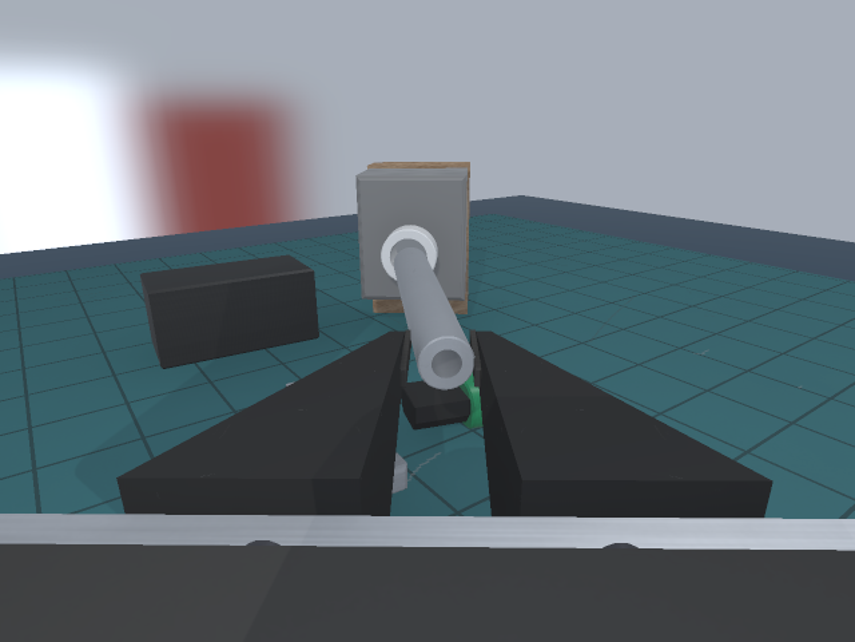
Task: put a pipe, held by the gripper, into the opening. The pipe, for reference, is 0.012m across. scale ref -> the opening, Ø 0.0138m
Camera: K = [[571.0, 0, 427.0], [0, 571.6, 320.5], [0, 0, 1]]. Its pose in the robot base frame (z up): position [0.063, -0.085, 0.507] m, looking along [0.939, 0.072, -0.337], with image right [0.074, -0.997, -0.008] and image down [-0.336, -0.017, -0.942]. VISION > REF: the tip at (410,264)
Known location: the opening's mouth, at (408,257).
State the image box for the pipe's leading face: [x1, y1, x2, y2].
[393, 247, 427, 280]
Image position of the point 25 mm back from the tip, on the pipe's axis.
(417,283)
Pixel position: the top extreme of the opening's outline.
(408,238)
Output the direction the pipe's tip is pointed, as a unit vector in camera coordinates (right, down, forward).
[-0.11, -0.33, 0.94]
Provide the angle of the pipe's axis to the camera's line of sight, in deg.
14
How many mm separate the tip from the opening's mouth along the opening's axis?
Unclear when looking along the axis: roughly 0 to 19 mm. A look from the side would help.
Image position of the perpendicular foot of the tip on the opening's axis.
(405,264)
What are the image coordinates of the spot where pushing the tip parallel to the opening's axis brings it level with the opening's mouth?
(413,257)
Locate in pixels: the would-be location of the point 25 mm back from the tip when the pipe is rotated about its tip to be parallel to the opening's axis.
(402,283)
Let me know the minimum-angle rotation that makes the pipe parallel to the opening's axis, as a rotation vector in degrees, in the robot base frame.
[0, 0, -11]
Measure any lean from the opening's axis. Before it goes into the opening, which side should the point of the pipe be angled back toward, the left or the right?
It should be angled back toward the right.
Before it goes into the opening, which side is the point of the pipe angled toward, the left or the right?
It's angled toward the left.
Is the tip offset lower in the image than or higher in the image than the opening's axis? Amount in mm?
0.0 mm
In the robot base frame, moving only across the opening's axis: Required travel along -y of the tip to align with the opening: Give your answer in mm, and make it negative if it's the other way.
-1.9
